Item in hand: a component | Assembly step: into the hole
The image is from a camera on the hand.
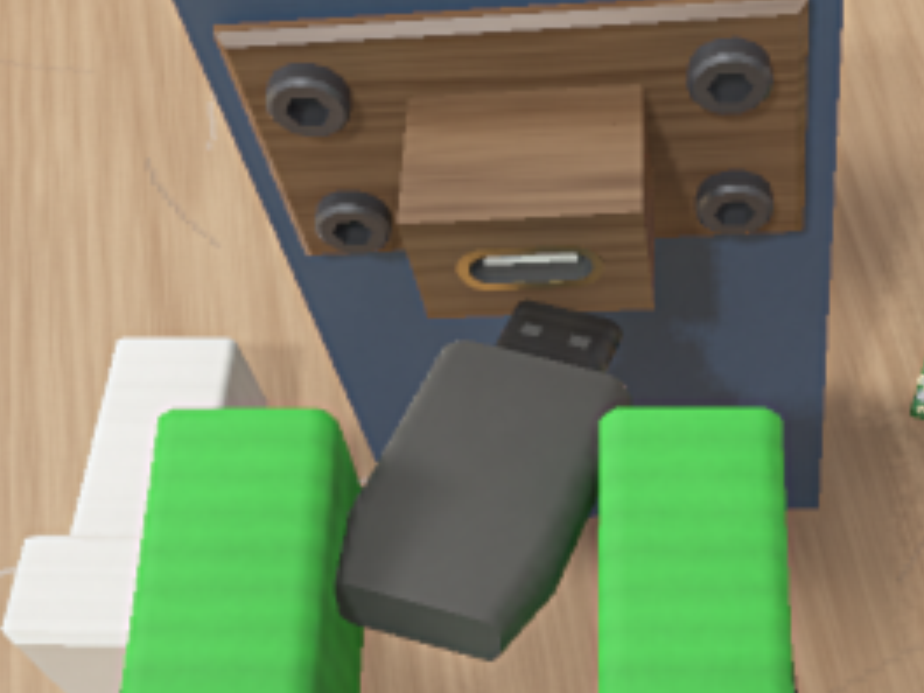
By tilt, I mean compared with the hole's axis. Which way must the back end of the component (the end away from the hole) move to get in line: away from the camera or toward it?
Away from the camera
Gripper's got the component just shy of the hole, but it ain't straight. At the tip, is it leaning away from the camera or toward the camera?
Away
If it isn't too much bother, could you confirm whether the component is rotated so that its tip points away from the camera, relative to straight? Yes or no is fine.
Yes
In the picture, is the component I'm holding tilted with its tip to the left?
No
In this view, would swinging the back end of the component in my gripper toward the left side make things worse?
Yes
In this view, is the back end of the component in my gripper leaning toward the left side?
Yes
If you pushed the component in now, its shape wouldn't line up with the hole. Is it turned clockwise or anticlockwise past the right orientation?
It's turned clockwise past it.
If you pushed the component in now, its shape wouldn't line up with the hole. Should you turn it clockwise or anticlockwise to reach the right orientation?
Turn it anticlockwise.
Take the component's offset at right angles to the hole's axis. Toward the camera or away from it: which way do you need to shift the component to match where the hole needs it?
Toward
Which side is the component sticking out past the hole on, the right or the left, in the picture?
right
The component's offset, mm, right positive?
3 mm
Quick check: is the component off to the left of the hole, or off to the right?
It's off to the right.
